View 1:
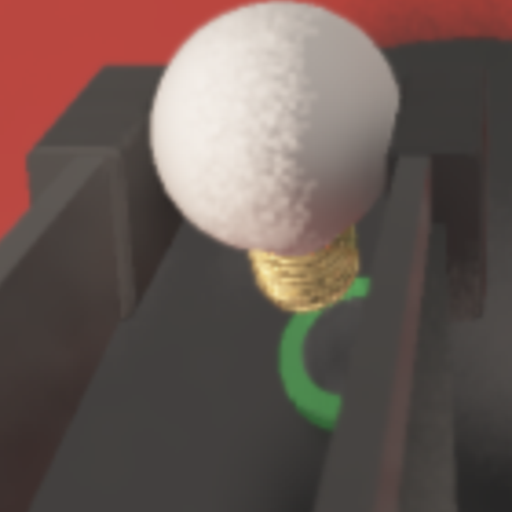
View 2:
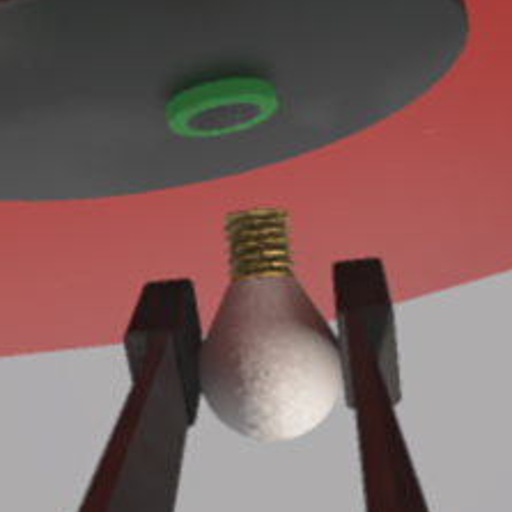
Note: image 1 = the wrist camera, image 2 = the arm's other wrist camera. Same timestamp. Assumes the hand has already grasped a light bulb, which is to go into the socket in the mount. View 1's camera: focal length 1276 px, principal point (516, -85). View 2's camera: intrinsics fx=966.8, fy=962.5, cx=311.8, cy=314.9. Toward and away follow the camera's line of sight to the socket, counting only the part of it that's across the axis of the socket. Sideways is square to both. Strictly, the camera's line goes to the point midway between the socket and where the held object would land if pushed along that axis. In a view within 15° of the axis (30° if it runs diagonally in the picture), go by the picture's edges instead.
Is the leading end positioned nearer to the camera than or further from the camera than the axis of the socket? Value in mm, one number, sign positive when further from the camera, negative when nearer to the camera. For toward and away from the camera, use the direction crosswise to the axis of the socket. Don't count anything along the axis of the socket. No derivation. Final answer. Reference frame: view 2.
-0.1
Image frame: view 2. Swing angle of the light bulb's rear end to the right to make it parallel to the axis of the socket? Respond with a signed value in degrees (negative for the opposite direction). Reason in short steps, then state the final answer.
Leading end at (255, 214)
30 mm back along its center line: (272, 386)
If it were straight, that would be at (292, 382)
The difference has a component of 19.9 px to the left
At about 5.86 px/mm, that's 19.9 / 5.86 = 3.4 mm
Its rear end leans asin(3.4 / 30) = 7° that way, so its leading end points to the right
So: 7
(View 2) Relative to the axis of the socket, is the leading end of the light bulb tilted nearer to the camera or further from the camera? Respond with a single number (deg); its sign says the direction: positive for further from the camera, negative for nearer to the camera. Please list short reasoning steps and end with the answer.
If it were straight, the light bulb would be seen about 78° from end-on
It's seen about 79° from end-on
Its rear end leans 79 - 78 = 1° further from the camera, so its leading end points nearer to the camera
So: -1
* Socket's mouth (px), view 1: (354, 344)
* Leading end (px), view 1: (308, 268)
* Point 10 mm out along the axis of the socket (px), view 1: (337, 303)
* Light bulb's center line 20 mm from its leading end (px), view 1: (287, 165)
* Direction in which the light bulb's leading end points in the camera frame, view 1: [0.00, 0.73, 0.68]
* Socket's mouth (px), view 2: (223, 117)
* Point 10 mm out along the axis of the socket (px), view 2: (235, 171)
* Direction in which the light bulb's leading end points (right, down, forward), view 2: [-0.11, -0.99, 0.08]
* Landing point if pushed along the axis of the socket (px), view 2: (233, 115)
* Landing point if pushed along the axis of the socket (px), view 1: (341, 345)
